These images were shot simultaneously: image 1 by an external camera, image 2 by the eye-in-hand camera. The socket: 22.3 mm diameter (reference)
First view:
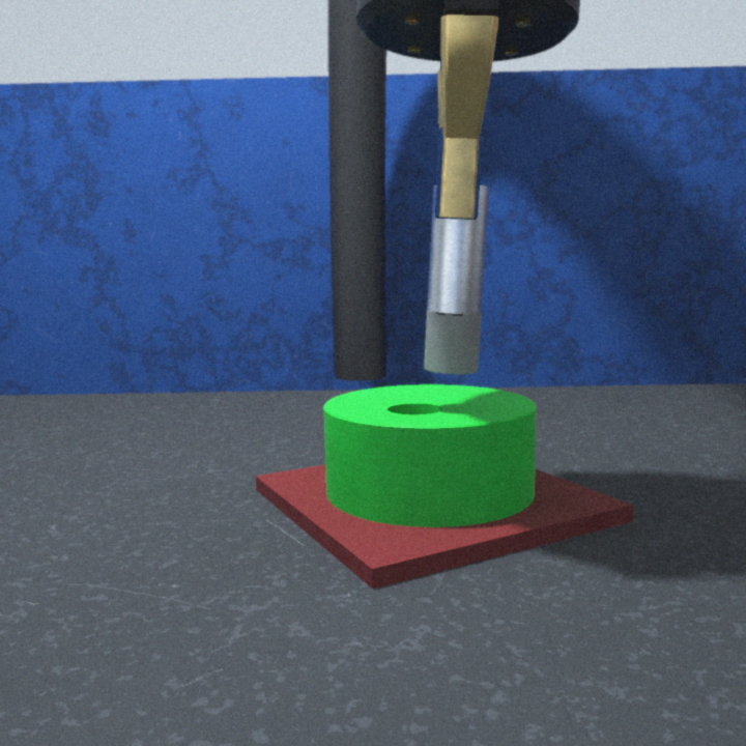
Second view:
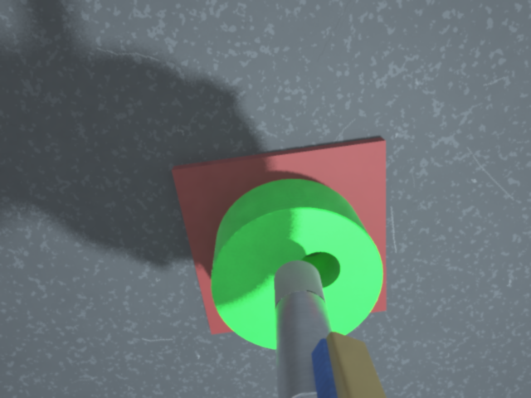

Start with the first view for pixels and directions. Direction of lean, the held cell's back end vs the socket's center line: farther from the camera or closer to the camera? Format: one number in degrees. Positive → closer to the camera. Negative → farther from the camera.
+1
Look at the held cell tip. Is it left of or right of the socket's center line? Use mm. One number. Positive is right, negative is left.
+14.2
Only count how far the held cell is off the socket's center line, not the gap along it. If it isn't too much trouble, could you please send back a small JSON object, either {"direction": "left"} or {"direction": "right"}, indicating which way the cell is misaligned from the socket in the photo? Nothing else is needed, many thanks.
{"direction": "right"}
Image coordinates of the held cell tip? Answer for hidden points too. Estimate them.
(450, 370)
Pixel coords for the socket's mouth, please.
(414, 408)
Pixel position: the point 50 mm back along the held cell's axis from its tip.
(458, 240)
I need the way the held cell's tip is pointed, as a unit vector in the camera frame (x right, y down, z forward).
[-0.04, 0.98, 0.17]
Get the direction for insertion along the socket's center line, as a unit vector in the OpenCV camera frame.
[0.02, 0.99, 0.16]
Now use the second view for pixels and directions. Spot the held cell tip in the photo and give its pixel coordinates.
(296, 280)
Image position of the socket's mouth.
(318, 270)
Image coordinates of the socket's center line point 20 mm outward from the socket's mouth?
(326, 296)
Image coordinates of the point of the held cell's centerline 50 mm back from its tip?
(307, 365)
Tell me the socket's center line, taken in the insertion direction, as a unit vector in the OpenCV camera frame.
[-0.05, -0.40, 0.91]
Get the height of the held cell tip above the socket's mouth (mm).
15.5 mm
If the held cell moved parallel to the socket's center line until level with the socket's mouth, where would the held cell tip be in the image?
(292, 261)
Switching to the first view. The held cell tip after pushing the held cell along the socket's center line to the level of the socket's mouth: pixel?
(450, 408)
